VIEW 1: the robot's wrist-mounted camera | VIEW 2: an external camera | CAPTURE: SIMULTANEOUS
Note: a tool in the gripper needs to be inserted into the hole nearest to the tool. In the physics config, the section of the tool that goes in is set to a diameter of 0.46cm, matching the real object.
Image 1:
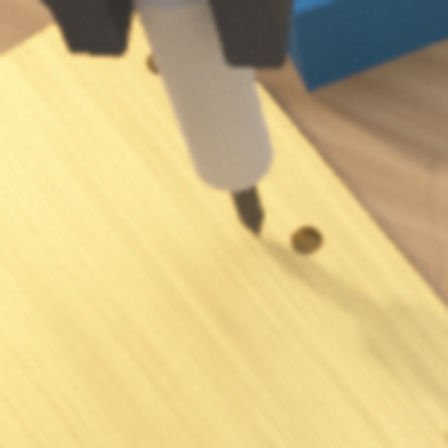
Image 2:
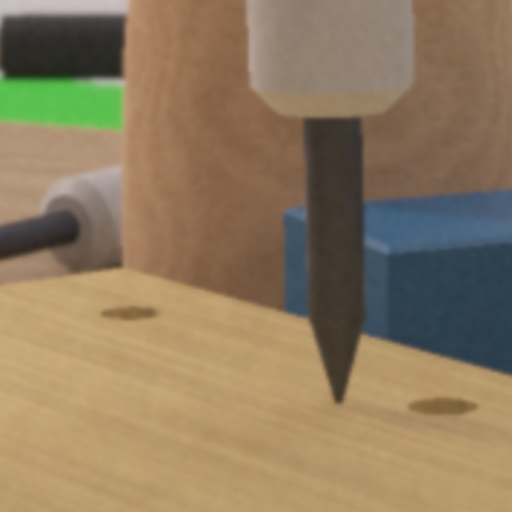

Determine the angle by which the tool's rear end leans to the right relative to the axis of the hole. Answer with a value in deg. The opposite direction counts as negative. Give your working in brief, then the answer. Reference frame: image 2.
Lower end at (339, 402)
20 mm back along its center line: (333, 151)
If it were straight, that would be at (338, 152)
The difference has a component of 5.2 px to the left
At about 12.87 px/mm, that's 5.2 / 12.87 = 0.4 mm
Its rear end leans asin(0.4 / 20) = 1° that way, so its lower end points to the right
Answer: -1

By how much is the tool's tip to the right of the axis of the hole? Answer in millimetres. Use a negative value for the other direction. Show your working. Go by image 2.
Lower end at (339, 402), hole at (443, 406)
Gap along the axis ≈ 0.2 mm
Pushed straight in, it lands at (339, 404)
Its miss has a component of 104.0 px to the left
Scale that way ≈ 12.54 px/mm
Offset = 104.0 / 12.54 = 8.3 mm
Answer: -8.3
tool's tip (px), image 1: (257, 236)
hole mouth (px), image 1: (306, 240)
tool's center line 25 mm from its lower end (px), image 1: (232, 156)
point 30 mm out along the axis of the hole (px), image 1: (285, 147)
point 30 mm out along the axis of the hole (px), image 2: (446, 24)
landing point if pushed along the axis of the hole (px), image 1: (258, 236)
